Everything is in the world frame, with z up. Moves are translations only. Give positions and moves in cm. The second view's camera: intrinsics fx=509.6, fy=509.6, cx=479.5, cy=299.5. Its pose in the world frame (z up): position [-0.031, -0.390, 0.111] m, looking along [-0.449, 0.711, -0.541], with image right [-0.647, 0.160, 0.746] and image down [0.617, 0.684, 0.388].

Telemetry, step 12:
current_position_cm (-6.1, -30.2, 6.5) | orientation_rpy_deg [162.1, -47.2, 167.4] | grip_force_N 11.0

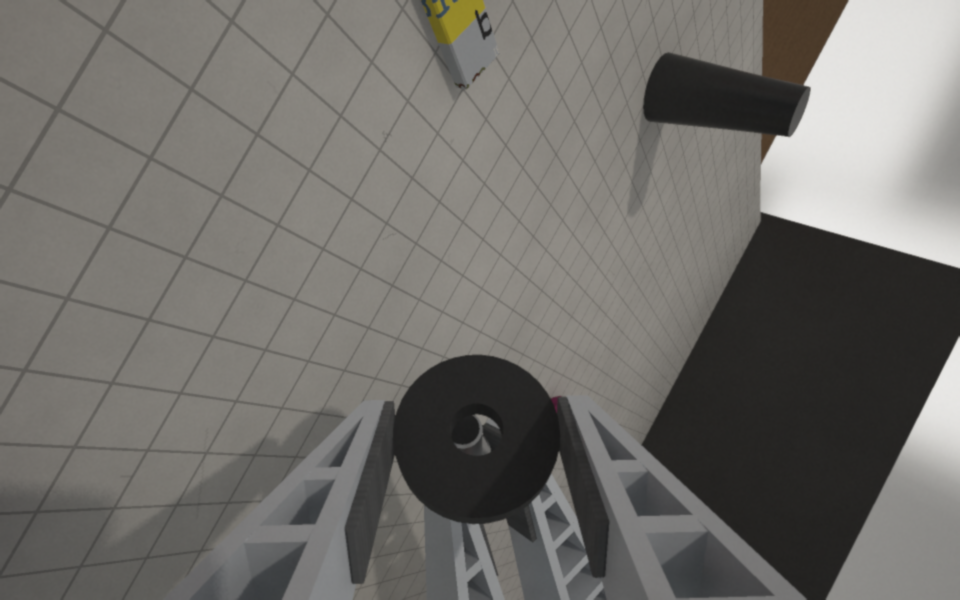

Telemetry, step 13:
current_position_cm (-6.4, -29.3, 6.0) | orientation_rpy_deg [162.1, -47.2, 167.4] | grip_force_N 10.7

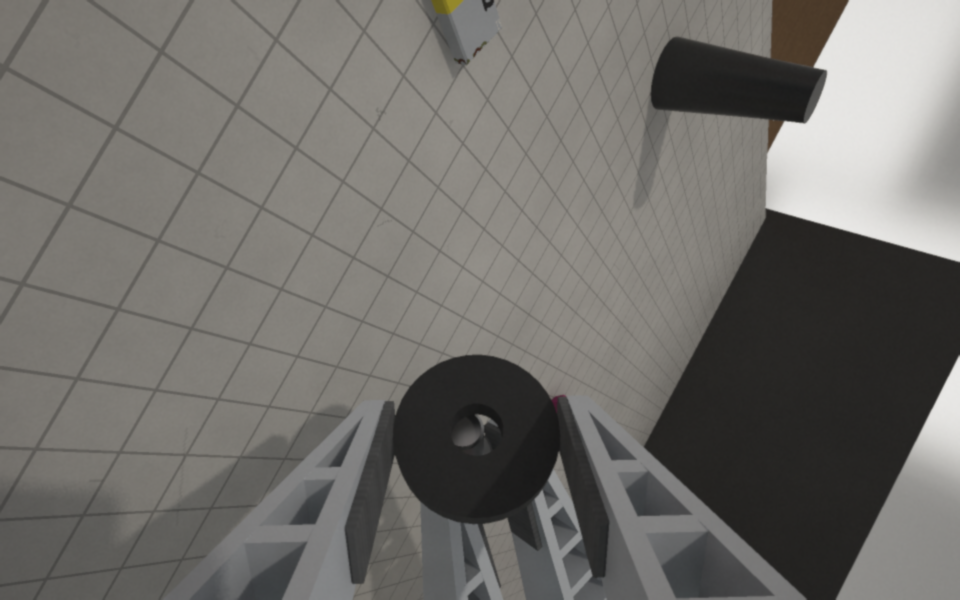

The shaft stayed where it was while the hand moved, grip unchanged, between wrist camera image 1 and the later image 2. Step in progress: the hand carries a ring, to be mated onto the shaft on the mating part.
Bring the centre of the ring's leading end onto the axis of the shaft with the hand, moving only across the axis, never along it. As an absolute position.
(-6.4, -29.4, 5.6)
